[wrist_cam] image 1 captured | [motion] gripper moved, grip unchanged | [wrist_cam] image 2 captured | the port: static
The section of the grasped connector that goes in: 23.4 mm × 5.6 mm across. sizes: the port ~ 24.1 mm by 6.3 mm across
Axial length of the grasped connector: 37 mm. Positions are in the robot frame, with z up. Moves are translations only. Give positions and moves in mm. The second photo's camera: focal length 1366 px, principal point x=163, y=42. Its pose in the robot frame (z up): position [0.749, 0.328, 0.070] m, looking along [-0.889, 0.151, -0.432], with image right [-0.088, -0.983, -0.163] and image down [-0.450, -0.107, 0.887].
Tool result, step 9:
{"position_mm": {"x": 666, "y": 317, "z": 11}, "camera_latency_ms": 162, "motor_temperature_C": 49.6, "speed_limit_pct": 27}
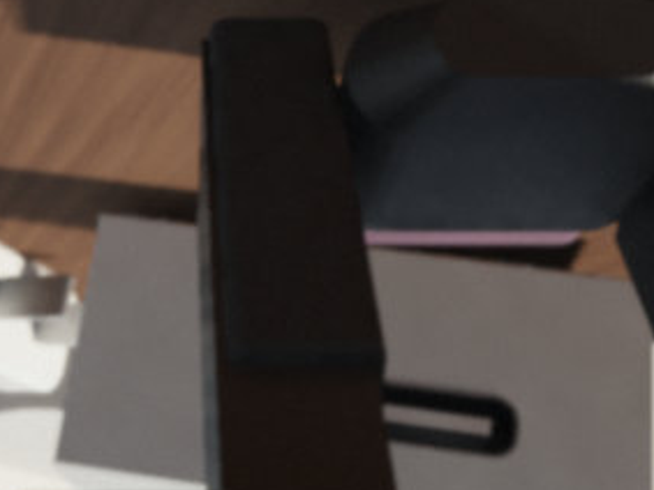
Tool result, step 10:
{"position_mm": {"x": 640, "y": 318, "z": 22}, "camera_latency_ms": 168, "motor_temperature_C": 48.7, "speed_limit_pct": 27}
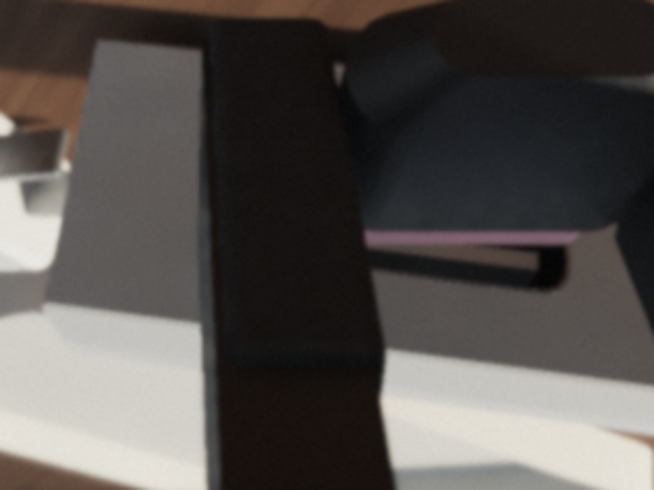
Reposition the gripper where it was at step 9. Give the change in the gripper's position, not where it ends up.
{"x": 26, "y": -1, "z": -11}
